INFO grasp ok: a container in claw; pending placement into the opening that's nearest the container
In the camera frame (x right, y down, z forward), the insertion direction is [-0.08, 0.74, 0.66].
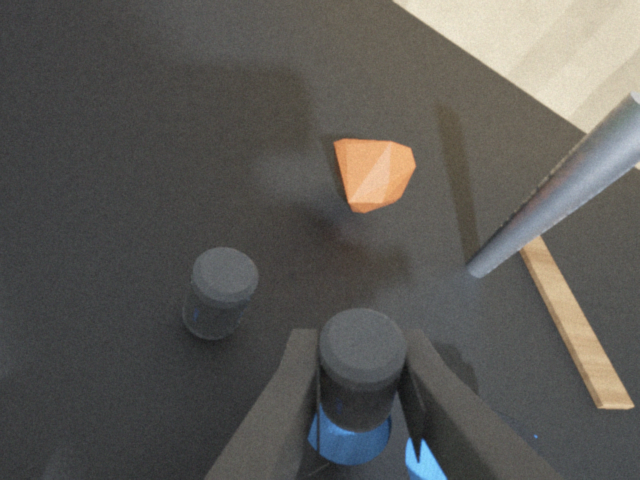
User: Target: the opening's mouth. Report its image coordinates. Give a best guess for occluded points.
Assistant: [346, 416]
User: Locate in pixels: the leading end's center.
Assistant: [355, 399]
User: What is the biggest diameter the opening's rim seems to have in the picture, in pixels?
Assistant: 94 px
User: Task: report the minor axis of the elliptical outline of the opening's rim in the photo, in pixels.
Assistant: 86 px
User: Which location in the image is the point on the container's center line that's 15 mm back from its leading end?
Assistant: [359, 371]
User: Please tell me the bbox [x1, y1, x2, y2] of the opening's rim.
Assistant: [301, 374, 391, 464]
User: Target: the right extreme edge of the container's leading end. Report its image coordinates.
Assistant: [383, 408]
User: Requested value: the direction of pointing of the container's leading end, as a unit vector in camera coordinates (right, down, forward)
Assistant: [0.00, 0.74, 0.67]
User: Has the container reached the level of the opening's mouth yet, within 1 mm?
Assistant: No
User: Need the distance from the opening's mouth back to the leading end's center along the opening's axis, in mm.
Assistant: 17.0 mm
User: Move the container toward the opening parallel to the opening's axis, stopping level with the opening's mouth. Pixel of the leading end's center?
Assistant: [347, 425]
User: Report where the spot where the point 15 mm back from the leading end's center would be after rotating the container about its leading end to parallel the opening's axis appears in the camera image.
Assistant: [363, 371]
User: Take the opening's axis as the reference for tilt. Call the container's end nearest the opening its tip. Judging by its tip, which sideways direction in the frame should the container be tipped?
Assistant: Left
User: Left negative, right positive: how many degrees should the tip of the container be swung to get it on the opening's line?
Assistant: -4°
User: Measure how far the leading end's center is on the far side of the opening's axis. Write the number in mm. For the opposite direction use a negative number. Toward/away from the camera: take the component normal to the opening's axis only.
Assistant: -2.8
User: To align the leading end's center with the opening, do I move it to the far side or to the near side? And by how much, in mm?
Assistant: Far side, 2.8 mm
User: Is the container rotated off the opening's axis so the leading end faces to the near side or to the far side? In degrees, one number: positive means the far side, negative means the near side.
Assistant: +2
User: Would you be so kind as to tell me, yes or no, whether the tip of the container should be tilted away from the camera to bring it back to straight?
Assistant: No
